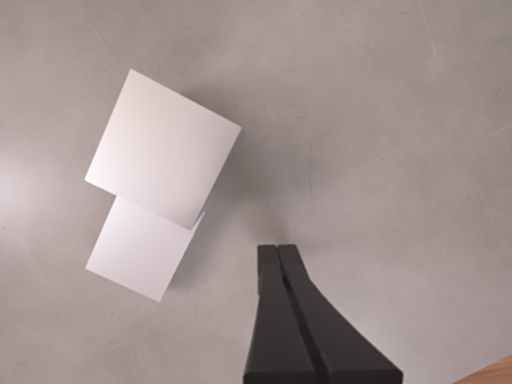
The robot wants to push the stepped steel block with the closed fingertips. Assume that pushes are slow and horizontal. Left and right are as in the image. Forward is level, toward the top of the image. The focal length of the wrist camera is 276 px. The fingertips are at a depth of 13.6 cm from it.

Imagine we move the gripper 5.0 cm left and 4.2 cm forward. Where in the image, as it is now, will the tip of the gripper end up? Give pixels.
(170, 167)

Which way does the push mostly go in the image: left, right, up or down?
left

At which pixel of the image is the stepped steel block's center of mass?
(170, 177)

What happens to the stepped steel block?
It slides along with almost no turn.

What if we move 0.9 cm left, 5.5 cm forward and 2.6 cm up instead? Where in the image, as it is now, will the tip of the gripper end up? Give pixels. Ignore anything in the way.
(261, 139)
